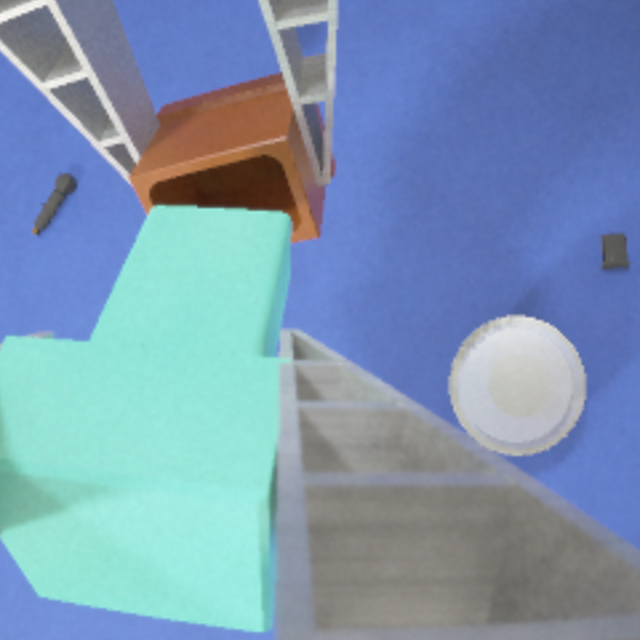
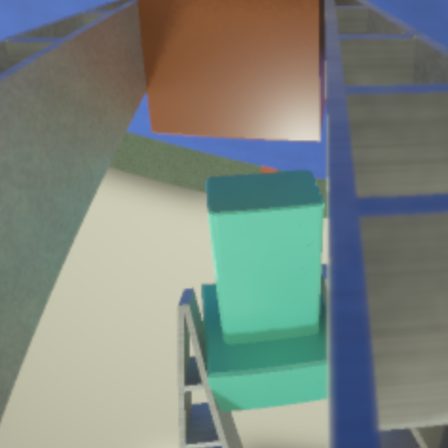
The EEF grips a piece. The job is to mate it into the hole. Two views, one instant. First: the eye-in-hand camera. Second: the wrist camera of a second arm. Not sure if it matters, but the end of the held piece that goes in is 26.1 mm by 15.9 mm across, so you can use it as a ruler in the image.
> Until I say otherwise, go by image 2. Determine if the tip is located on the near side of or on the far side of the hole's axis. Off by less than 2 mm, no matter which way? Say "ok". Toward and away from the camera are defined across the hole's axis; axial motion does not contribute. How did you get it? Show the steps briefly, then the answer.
Image 2: tip at x=262, y=190, hole at x=245, y=115
Image 1: tip at x=221, y=242, hole at x=224, y=207
Let g be the gap along the axis, d the offset away from image 2's camera, and s the offset to the right in image 2
s ≈ 3.0 mm
In image 2 it looks 17.7 mm out along the axis: 0.92 g - 0.39 d + 0.01 s = 17.7
In image 1 it looks 6.4 mm out along the axis: 0.54 g + 0.78 d - 0.33 s = 6.4
Solving: g = 18.0 mm, d = -3.0 mm
=> Near side
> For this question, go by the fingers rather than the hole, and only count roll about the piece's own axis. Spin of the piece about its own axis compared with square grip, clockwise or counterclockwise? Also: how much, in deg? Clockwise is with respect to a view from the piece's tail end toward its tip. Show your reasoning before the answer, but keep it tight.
Across its tip, its midline runs from x=208, y=193 to x=316, y=185
Square in the fingers, that would run from x=208, y=193 to x=316, y=185
So it's rolled about 0°
=> 0°
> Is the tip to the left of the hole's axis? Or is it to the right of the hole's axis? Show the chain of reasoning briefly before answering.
Tip at x=262, y=190, hole at x=245, y=115
Gap along the axis ≈ 18.0 mm
Pushed straight in, it lands at x=258, y=119
Its miss has a component of 13.5 px right
Scale that way ≈ 4.56 px/mm
Offset = 13.5 / 4.56 = 3.0 mm
=> Right
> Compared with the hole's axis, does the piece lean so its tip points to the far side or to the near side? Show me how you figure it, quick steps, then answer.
Tip at x=262, y=190
50 mm back along its center line: x=268, y=329
If it were straight, that would be at x=273, y=332
The difference has a component of 4.0 px to the far side
At about 2.48 px/mm, that's 4.0 / 2.48 = 1.6 mm
Its tail end leans asin(1.6 / 50) = 2° that way, so its tip points to the near side
=> Near side
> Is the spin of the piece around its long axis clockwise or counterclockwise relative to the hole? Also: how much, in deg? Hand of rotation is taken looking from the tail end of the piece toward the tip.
18° clockwise
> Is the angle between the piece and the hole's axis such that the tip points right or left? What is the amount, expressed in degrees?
1° right
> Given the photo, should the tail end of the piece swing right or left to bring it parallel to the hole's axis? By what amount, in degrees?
1° right
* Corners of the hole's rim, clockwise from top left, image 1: x=143, y=185, x=277, y=151, x=305, y=231, x=178, y=258
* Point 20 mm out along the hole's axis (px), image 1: x=206, y=261
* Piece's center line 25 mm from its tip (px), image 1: x=192, y=333
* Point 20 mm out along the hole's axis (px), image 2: x=250, y=191
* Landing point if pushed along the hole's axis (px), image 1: x=236, y=195
